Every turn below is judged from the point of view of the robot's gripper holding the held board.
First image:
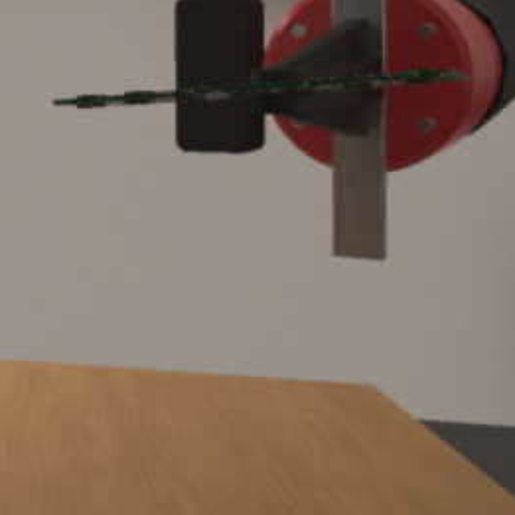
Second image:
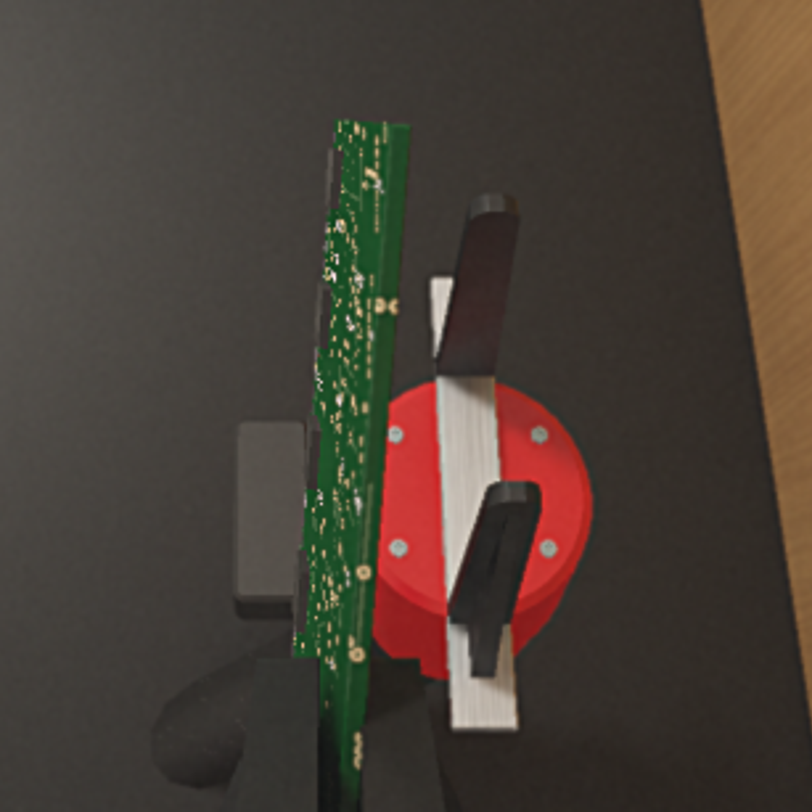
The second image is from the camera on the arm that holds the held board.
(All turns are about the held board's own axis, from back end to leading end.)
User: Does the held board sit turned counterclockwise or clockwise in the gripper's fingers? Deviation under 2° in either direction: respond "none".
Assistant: Clockwise

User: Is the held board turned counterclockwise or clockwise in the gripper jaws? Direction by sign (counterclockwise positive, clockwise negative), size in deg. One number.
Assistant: -6
